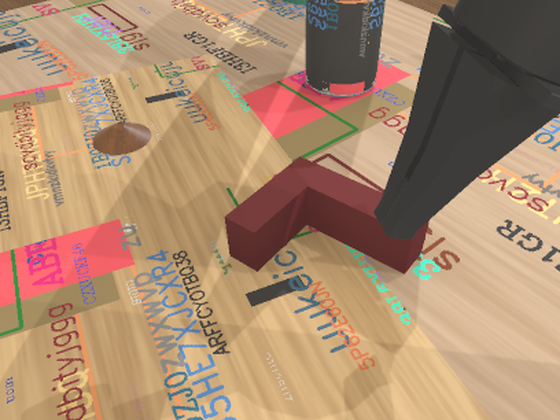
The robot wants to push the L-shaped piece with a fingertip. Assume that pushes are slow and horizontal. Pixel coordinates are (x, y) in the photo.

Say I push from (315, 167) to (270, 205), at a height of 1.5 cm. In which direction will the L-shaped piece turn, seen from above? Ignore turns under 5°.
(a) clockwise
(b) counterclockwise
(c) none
b
